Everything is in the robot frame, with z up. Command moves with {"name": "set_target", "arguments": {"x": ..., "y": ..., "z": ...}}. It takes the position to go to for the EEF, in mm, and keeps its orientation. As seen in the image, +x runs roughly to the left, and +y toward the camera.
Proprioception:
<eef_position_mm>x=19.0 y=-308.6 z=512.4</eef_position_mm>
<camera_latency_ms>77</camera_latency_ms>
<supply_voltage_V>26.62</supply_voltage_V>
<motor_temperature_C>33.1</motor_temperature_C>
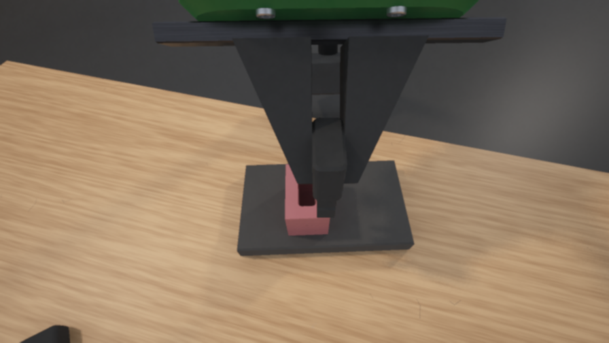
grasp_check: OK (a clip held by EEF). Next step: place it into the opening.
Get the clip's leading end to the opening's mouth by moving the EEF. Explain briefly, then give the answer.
Now at x=19.0 y=-308.6 z=512.4
Move by x=8.1 y=-14.3 z=-14.9
x: 19.0 + 8.1 = 27.1
y: -308.6 - 14.3 = -322.9
z: 512.4 - 14.9 = 497.5
Answer: {"name": "set_target", "arguments": {"x": 27.1, "y": -322.9, "z": 497.5}}
